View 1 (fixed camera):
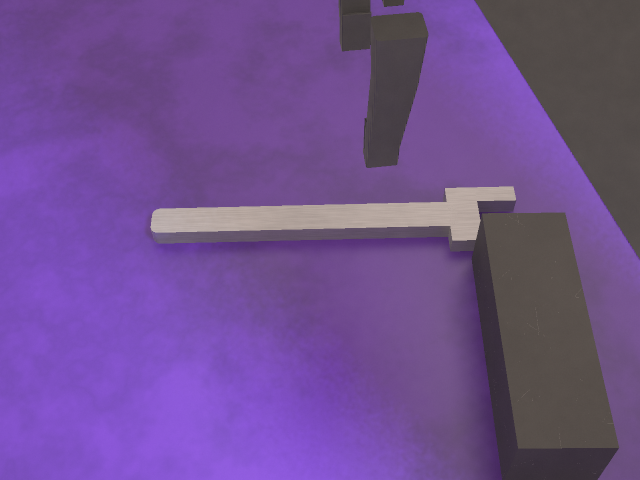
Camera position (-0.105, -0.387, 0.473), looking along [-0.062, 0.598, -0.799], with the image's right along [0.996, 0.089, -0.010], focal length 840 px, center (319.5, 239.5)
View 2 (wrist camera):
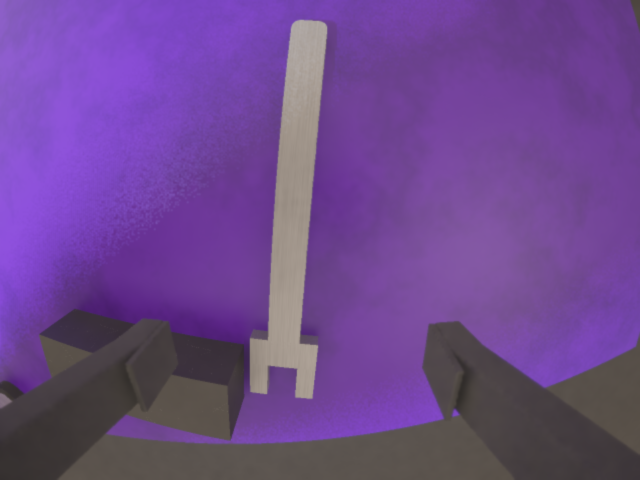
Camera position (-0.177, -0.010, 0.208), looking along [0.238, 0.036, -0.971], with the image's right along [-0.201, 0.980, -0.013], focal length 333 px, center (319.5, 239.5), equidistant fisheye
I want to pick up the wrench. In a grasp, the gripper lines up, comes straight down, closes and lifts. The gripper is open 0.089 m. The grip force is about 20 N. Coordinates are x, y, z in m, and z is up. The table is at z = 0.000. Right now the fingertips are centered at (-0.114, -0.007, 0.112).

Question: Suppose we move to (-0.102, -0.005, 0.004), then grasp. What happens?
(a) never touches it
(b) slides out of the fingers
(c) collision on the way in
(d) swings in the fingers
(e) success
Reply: e
